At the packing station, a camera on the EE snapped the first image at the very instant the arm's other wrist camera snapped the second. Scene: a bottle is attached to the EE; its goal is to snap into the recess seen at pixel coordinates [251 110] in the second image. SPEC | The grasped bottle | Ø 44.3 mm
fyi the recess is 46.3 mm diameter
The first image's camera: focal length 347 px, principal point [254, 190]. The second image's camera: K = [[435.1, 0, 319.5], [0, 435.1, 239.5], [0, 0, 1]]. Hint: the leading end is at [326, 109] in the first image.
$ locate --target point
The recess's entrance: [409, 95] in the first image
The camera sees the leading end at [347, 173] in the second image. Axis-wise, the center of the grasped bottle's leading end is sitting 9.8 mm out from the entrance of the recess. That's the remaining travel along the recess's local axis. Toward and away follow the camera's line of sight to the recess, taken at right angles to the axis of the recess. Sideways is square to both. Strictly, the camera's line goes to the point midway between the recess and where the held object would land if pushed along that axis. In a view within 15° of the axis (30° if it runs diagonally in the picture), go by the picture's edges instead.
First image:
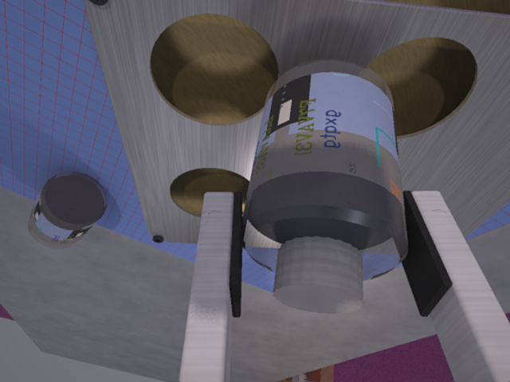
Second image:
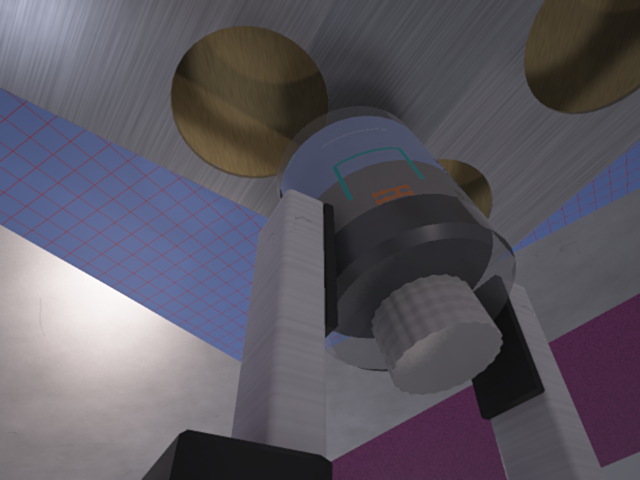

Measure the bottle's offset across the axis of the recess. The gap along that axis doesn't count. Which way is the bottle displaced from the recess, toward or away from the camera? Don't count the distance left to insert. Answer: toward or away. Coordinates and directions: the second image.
away
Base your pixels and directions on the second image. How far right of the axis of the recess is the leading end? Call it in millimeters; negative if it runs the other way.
26.9
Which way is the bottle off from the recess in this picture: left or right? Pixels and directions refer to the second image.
right
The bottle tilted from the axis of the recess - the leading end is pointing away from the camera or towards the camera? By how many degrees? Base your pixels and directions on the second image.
2° towards
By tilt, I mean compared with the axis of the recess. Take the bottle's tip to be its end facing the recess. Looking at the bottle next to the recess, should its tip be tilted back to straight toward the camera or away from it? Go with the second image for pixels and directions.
Its tip should be tilted back away from the camera.
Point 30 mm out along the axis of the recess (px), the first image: [433, 153]
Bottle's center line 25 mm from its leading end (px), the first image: [323, 163]
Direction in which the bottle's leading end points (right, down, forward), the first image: [0.15, -0.82, 0.55]
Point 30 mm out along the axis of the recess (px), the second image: [245, 159]
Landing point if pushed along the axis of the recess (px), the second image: [343, 158]
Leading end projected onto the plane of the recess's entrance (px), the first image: [323, 92]
